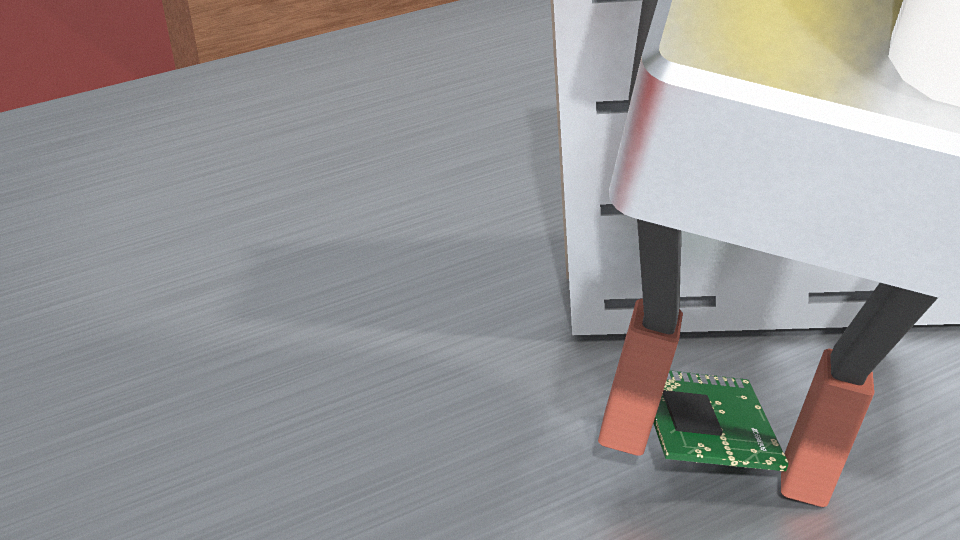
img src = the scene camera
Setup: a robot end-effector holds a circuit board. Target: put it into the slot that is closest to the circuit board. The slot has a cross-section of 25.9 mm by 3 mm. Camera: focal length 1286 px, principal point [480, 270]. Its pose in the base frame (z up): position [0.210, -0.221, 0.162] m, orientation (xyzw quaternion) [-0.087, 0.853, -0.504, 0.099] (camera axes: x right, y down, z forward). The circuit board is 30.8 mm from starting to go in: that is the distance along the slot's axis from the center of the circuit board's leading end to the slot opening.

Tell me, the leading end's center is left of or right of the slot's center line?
right

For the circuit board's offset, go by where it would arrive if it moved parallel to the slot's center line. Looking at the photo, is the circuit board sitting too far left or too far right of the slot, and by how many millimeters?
Too far right, 5.4 mm

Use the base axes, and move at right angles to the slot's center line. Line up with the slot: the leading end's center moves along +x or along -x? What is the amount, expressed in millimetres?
5.4 mm +x

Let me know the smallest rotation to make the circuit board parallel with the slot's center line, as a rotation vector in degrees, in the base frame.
[0, 0, -9]

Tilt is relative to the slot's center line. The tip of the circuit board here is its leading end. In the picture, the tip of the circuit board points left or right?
left

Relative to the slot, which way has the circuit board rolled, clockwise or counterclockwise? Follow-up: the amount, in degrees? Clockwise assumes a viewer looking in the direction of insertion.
15.0° clockwise

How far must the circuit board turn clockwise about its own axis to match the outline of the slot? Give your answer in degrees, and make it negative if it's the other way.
-15.0

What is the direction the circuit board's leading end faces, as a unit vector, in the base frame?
[0.32, -0.95, 0.00]

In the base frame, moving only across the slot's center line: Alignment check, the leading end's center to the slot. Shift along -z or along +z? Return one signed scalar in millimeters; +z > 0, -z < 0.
0.3

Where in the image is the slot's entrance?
[659, 303]

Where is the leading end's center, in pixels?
[692, 375]

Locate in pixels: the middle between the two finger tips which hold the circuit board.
[712, 458]

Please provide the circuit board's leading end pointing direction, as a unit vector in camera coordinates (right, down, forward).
[-0.08, -0.47, 0.88]

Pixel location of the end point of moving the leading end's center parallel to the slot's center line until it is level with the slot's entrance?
[683, 303]
